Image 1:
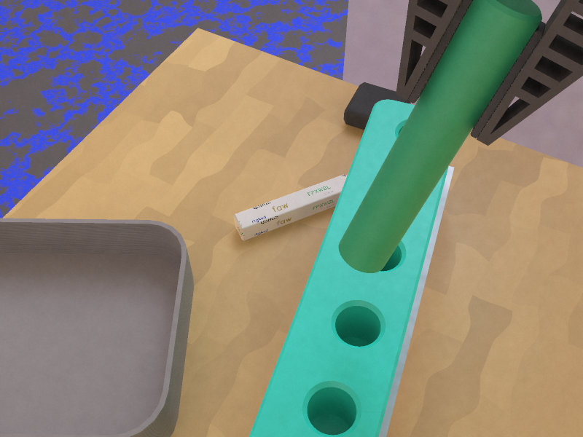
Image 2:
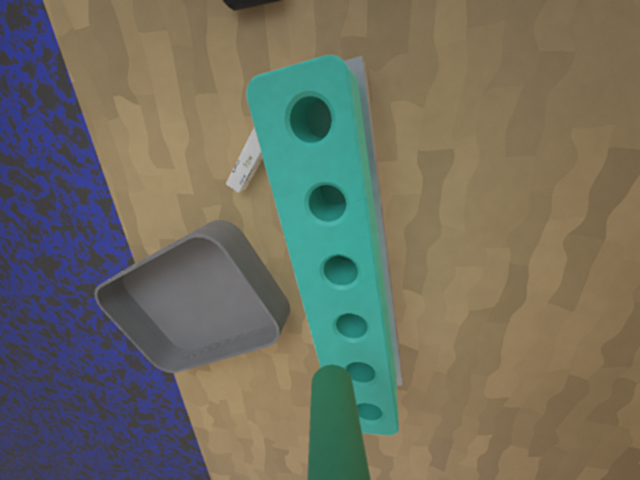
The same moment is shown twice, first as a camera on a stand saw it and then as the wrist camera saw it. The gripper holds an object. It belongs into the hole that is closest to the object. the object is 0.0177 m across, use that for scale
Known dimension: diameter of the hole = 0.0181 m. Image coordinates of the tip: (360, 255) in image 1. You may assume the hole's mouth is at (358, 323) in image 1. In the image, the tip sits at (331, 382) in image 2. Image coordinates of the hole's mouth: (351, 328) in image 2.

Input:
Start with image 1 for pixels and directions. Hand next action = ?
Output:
Swing the object's back end 17° left and 13° closer to the camera, pivoting on its tip. Move the object 2.9 mm right and 5.6 mm closer to the camera. Then guide it straight in.
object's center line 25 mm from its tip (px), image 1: (390, 205)
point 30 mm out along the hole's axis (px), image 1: (364, 283)
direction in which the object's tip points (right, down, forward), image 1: [-0.32, 0.69, 0.65]
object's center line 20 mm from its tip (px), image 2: (334, 418)
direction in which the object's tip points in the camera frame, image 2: [0.00, -0.13, 0.99]
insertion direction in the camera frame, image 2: [0.20, -0.42, 0.89]
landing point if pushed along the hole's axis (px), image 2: (343, 321)
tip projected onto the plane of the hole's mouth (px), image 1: (353, 310)
